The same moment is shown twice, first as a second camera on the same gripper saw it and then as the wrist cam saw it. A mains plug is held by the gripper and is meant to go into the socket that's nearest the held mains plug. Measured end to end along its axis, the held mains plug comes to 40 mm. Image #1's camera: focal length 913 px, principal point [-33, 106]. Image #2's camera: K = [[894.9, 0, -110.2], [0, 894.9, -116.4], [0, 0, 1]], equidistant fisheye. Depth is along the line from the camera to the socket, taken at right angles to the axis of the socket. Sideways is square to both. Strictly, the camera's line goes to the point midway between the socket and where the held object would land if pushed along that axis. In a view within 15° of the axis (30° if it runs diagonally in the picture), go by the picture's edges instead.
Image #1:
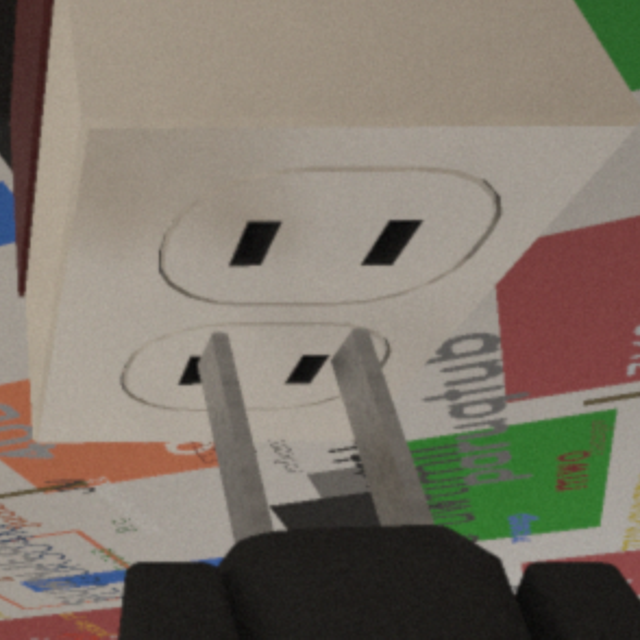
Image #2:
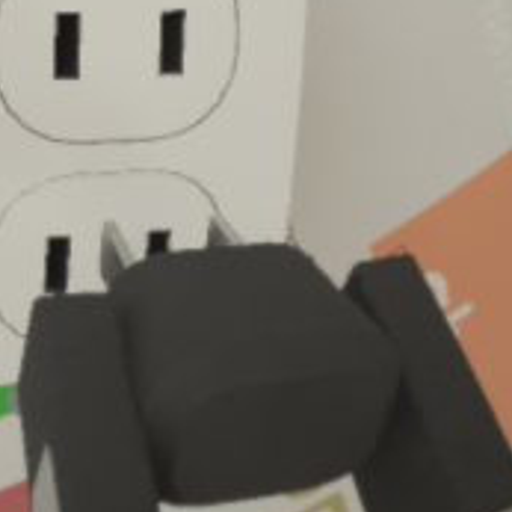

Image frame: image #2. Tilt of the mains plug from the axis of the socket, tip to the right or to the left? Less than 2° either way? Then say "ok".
ok
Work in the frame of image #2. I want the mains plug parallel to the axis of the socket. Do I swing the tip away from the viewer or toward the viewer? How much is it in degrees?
Toward, 1°
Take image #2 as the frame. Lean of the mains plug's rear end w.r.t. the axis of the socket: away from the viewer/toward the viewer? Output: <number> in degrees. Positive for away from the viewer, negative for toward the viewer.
-1
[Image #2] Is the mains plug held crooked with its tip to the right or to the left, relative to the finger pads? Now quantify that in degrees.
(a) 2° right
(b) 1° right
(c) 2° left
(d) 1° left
a
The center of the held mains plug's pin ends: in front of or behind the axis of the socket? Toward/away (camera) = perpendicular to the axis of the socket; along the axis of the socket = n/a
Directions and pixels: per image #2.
In front
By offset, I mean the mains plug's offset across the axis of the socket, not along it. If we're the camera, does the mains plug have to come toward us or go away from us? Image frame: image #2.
away from us
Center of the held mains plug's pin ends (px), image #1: [279, 343]
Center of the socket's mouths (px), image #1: [322, 243]
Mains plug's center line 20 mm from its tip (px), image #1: [344, 581]
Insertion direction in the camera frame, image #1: [-0.01, -0.76, 0.64]
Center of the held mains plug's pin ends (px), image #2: [159, 241]
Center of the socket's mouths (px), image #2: [107, 261]
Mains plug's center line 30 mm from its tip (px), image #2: [243, 376]
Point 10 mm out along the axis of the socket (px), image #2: [126, 298]
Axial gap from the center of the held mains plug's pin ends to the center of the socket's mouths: 7.2 mm
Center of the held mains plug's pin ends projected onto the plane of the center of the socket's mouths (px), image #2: [143, 218]
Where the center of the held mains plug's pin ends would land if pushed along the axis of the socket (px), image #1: [263, 274]
